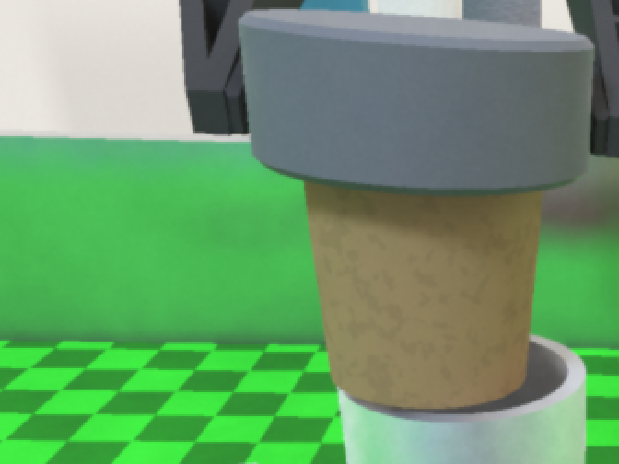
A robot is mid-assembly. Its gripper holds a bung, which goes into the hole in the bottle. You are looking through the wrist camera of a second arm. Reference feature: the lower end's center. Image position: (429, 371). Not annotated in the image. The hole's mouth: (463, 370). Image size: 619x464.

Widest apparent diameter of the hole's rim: 212 px
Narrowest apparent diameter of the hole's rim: 81 px
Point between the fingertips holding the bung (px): (423, 125)
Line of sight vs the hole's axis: 68°
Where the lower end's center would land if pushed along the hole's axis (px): (430, 377)

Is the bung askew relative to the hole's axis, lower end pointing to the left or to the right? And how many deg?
Left, 3°

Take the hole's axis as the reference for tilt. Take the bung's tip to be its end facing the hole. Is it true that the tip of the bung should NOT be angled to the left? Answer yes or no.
yes

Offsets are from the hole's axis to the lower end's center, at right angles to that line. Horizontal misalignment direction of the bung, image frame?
left

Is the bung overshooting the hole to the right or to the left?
left

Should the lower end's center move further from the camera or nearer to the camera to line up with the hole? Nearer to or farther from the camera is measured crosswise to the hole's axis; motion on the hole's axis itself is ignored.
Further

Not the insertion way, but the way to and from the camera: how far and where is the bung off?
2.2 mm too close to the camera

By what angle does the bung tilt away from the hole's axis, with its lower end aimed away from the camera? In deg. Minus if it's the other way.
-1

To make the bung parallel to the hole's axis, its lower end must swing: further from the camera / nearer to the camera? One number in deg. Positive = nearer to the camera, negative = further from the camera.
-1
